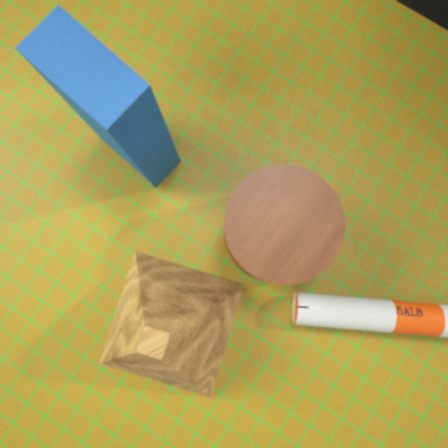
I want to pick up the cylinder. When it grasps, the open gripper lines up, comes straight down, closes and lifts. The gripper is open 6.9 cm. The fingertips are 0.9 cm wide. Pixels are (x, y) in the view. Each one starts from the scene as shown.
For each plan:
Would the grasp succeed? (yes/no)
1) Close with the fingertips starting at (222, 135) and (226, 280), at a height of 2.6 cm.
no
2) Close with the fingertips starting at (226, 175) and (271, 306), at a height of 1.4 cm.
yes
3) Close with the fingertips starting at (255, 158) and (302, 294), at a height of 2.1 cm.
yes
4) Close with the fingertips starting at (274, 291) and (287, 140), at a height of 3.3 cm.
yes
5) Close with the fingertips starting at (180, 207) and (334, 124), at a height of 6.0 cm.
no
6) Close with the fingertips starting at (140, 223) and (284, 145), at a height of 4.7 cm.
no
